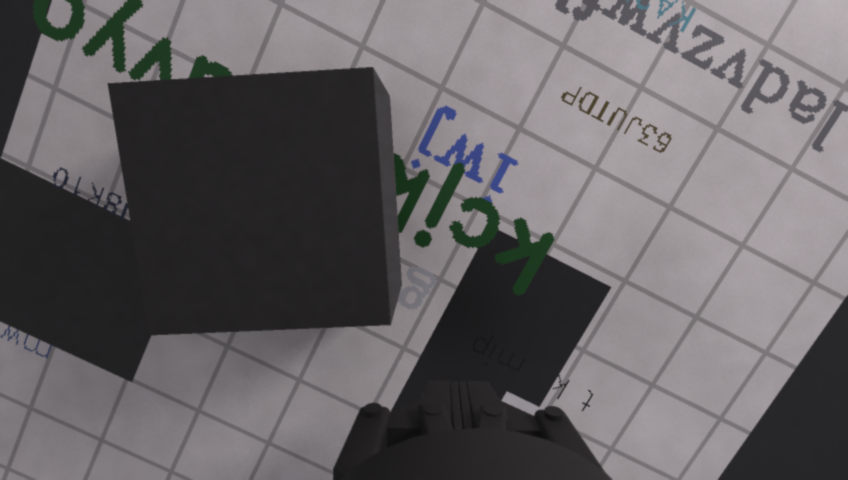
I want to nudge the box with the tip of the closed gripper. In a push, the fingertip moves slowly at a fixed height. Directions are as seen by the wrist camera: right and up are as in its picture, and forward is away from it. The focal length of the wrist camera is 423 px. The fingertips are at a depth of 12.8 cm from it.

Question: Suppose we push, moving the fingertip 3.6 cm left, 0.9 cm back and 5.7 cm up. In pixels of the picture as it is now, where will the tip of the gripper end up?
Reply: (332, 223)

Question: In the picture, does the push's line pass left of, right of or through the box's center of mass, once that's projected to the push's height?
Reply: Right of it

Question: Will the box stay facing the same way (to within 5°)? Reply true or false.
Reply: false
